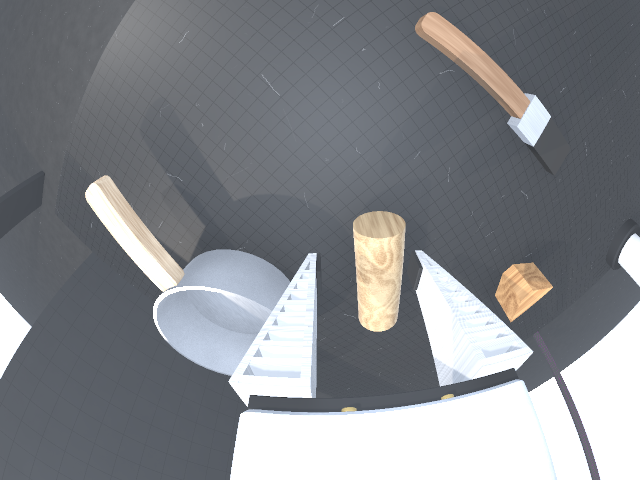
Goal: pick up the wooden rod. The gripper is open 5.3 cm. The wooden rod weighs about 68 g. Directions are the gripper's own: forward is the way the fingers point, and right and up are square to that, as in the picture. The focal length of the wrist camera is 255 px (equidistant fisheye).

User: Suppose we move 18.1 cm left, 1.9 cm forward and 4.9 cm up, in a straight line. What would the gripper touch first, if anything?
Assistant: The pan

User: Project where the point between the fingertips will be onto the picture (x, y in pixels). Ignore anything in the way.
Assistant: (109, 194)

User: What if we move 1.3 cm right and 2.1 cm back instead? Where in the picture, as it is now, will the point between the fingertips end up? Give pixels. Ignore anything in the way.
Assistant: (395, 287)

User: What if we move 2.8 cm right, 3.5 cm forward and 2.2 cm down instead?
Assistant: (393, 256)

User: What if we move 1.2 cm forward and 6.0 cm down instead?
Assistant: (357, 312)

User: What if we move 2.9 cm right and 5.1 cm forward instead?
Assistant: (393, 220)

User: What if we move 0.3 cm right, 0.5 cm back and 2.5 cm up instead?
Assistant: (376, 230)

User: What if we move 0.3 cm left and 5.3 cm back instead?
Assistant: (375, 338)

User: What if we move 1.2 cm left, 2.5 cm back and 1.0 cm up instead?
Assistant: (350, 279)
